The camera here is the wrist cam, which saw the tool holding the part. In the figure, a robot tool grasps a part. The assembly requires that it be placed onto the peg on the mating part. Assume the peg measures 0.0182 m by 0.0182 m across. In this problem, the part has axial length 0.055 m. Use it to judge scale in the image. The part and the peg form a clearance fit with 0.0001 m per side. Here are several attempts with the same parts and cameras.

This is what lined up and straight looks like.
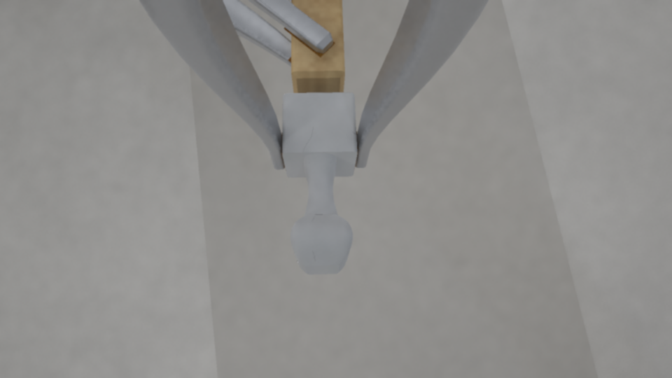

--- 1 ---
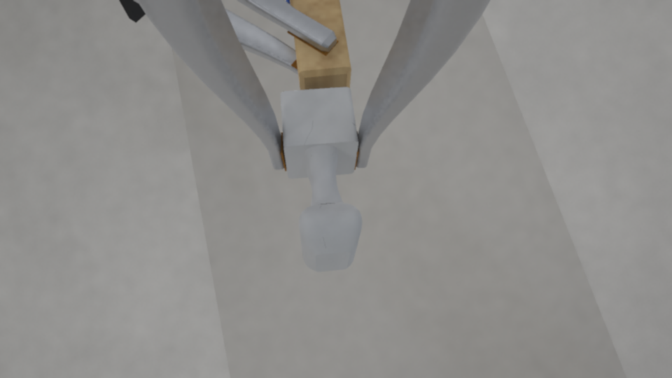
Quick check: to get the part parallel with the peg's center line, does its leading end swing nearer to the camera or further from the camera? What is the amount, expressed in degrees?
2° nearer
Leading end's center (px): [315, 108]

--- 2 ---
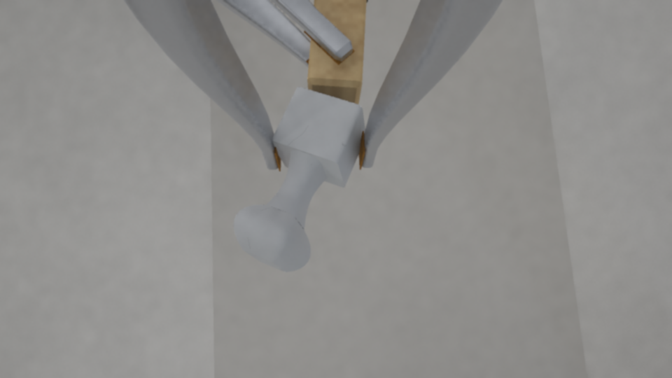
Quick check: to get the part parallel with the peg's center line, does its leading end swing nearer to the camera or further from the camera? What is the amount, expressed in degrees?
1° nearer
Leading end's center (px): [333, 112]

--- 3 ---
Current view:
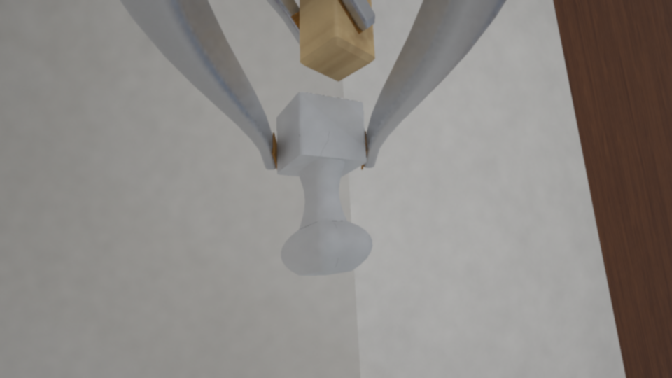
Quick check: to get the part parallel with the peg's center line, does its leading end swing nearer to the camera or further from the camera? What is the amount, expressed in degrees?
4° further
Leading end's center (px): [318, 110]

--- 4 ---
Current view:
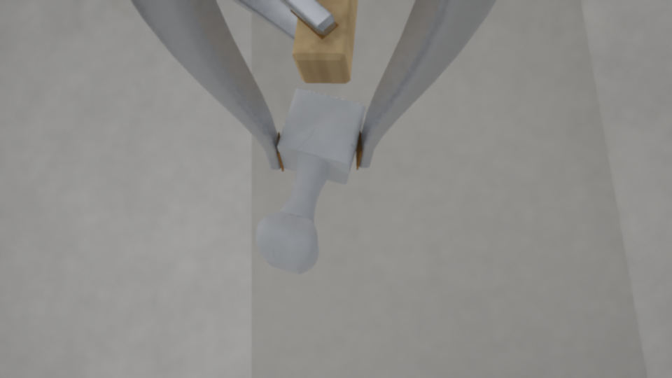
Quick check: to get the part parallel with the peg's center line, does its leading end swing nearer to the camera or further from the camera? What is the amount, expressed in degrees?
2° further
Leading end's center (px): [330, 111]

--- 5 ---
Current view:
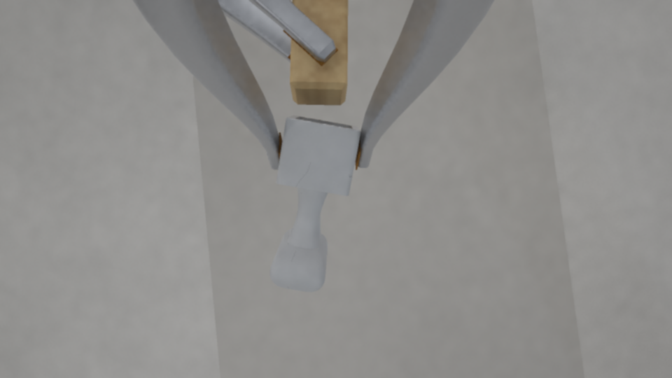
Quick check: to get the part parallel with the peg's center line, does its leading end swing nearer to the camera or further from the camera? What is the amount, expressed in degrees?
20° further
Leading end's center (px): [324, 122]

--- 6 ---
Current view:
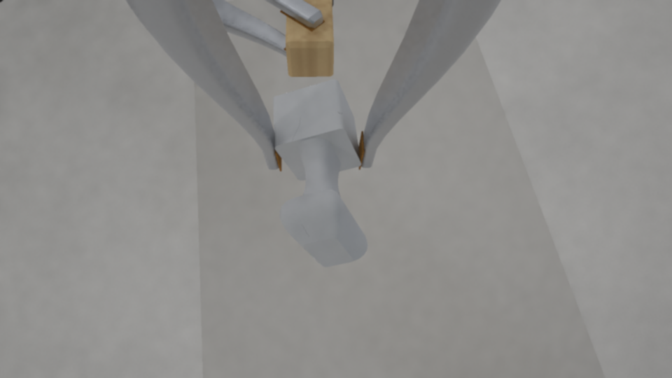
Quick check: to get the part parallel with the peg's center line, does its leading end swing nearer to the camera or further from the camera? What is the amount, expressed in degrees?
1° further
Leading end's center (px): [315, 108]

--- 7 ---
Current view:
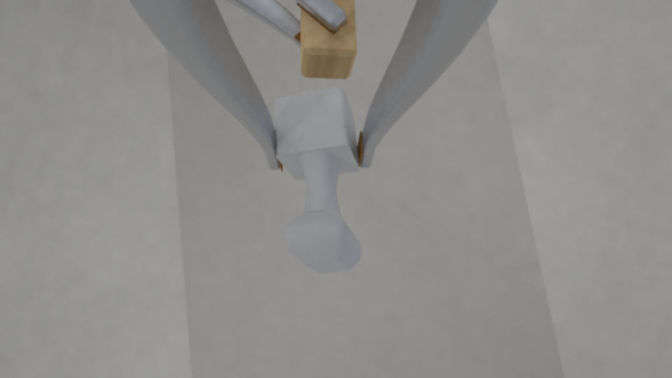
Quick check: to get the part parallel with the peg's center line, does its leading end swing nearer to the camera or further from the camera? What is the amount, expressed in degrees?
3° nearer
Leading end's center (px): [316, 109]
